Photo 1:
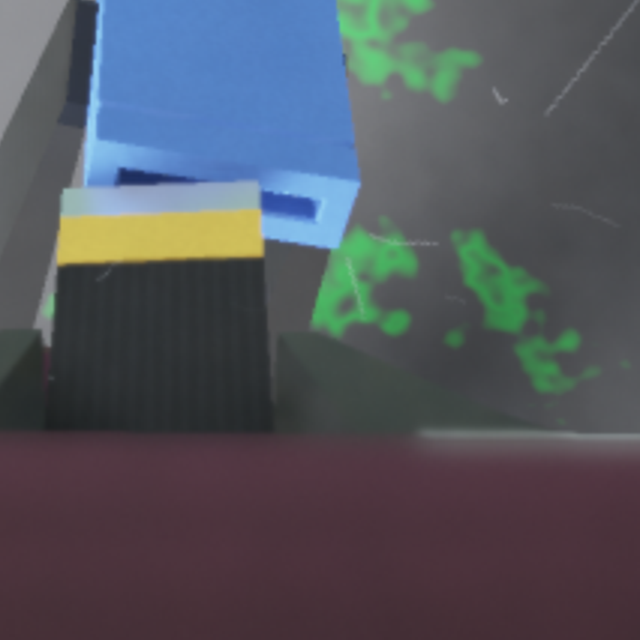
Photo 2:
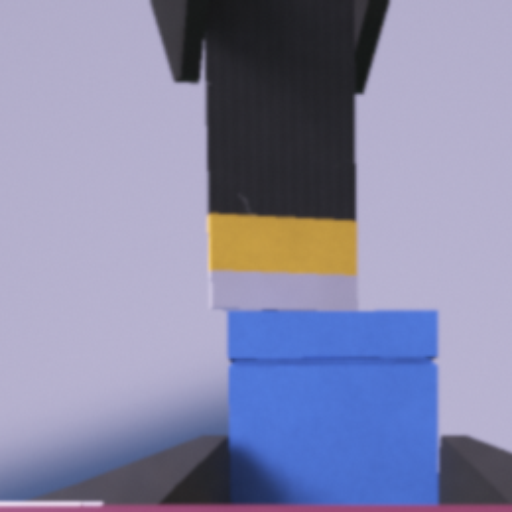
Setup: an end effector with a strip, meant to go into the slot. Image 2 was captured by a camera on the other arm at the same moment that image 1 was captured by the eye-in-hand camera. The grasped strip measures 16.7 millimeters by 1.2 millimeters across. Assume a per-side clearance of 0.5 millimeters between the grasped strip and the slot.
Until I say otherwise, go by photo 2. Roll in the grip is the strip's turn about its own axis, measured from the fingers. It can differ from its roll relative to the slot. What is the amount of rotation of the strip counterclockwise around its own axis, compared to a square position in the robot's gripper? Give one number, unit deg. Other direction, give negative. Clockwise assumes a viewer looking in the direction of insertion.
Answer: 3

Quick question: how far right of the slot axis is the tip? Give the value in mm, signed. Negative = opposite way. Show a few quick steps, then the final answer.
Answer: Tip at [285, 310], slot at [331, 314]
Gap along the axis ≈ 0.5 mm
Pushed straight in, it lands at [285, 315]
Its miss has a component of 46.1 px left
Scale that way ≈ 8.97 px/mm
Offset = 46.1 / 8.97 = 5.1 mm
Final answer: -5.1

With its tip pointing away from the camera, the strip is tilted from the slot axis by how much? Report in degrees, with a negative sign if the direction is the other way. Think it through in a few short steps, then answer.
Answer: Tip at [285, 310]
30 mm back along its center line: [280, 30]
If it were straight, that would be at [280, 29]
The difference has a component of 0.7 px away from the camera
At about 3.58 px/mm, that's 0.7 / 3.58 = 0.2 mm
Its back end leans asin(0.2 / 30) = 0° that way
Final answer: 0

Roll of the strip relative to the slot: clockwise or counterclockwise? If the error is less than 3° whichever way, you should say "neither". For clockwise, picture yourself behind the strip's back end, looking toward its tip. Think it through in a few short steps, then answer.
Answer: Across its tip, its midline runs from [210, 308] to [356, 312]
Matched to the slot, that would run from [209, 310] to [359, 310]
So it's rolled about 14° counterclockwise
Final answer: Counterclockwise

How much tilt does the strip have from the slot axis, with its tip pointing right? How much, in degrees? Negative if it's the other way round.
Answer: 0

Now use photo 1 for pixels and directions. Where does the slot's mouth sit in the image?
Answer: [219, 195]

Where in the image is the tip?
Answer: [160, 190]

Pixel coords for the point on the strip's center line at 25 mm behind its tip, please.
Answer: [159, 390]

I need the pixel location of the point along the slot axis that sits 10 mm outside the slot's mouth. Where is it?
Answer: [222, 269]

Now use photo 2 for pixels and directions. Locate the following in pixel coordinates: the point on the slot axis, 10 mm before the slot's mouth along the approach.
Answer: [330, 223]

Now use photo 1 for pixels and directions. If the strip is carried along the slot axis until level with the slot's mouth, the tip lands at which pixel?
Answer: [160, 186]
